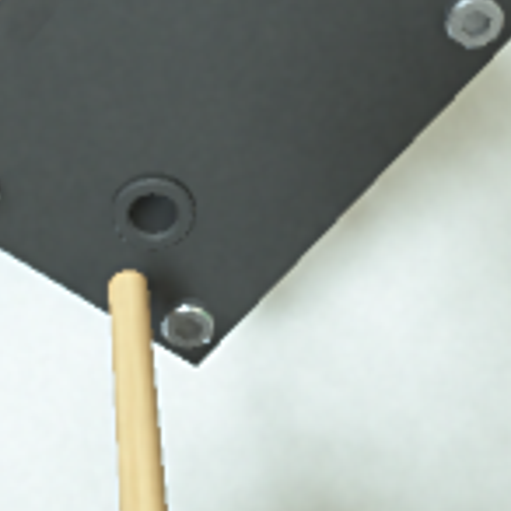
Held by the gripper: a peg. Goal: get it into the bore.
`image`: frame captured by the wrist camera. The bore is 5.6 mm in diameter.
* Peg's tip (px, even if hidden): (127, 283)
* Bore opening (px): (153, 216)
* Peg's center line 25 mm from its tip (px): (141, 477)
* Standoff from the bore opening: 7.6 mm
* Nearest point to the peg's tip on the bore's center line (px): (152, 259)
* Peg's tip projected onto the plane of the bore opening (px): (129, 239)
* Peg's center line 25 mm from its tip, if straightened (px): (119, 463)
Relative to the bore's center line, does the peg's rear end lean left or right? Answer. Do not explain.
Right
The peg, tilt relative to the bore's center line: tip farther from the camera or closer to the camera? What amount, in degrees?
Closer, 4°
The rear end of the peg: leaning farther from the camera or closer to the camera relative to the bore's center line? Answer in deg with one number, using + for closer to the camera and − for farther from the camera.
-4
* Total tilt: 6°
